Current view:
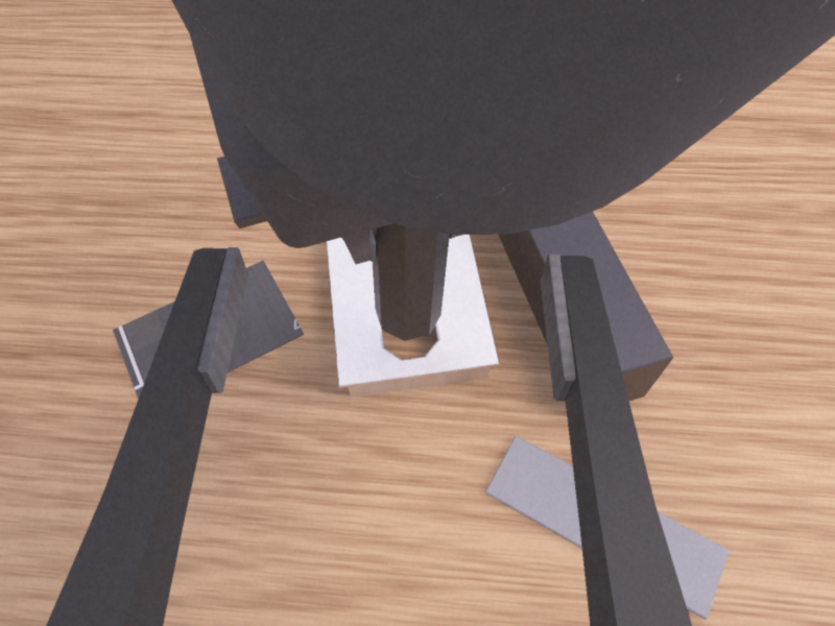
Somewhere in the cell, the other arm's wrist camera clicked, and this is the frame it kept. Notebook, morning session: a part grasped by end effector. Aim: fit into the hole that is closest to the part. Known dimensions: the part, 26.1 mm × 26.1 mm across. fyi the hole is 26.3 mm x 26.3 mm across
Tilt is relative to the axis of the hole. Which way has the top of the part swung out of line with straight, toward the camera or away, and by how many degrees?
Away from the camera, 2°

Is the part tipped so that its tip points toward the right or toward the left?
Its tip points toward the left.

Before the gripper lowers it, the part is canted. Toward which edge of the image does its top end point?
Right

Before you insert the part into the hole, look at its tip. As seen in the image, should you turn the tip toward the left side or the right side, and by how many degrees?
The right side, 3 degrees

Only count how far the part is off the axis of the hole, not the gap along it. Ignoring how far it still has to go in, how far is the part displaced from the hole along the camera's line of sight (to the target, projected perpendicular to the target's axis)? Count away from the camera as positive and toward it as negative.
-9 mm

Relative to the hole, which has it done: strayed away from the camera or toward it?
toward

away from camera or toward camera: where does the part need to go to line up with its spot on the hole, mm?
away from camera, 9 mm
